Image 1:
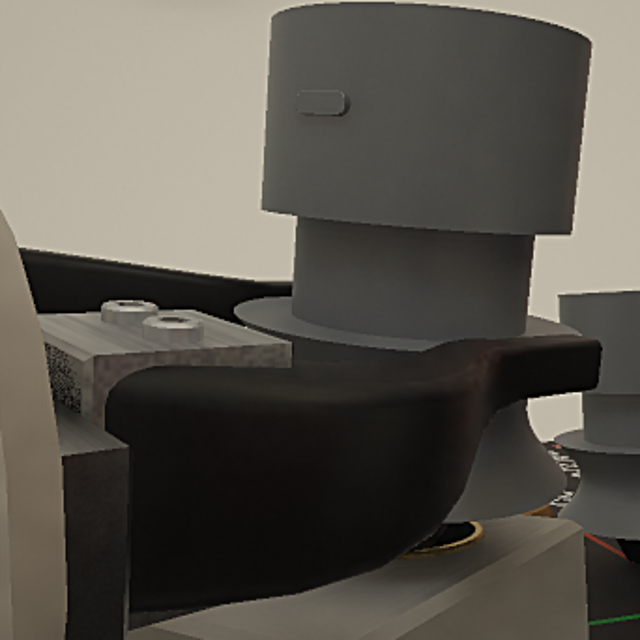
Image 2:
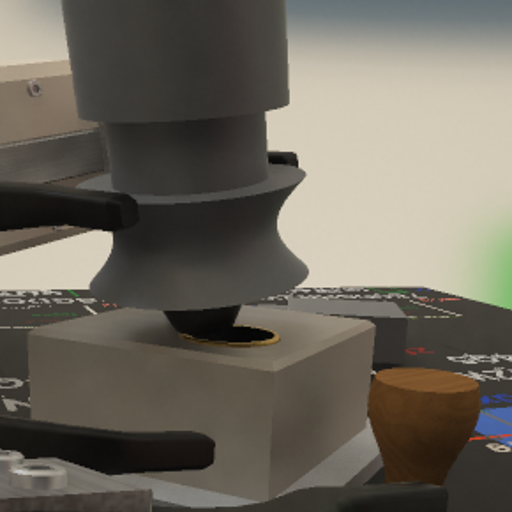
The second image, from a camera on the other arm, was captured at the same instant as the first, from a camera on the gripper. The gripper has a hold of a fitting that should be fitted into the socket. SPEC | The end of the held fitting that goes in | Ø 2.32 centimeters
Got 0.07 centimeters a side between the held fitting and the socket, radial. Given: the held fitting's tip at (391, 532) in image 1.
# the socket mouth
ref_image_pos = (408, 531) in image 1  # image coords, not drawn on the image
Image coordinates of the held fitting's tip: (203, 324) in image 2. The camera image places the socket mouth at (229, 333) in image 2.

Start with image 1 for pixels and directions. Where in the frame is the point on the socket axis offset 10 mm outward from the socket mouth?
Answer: (405, 476)

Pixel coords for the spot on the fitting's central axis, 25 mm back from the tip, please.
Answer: (402, 393)

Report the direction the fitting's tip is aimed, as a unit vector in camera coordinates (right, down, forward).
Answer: [-0.08, 0.98, 0.16]

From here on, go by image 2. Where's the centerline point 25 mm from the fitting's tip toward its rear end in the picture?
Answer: (195, 231)

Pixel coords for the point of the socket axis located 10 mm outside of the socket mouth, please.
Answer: (231, 296)

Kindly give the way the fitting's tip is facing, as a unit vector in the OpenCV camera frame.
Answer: [0.05, 0.87, 0.48]

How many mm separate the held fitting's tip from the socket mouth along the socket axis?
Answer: 1.7 mm

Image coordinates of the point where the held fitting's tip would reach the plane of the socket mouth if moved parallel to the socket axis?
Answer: (203, 330)

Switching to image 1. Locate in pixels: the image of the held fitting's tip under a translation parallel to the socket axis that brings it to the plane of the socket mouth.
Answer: (391, 542)

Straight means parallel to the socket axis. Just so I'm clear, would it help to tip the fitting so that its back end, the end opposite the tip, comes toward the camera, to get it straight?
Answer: No

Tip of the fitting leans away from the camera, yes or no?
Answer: Yes

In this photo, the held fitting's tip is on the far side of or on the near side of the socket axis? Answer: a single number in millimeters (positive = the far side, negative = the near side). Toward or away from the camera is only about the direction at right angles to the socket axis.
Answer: -6.7
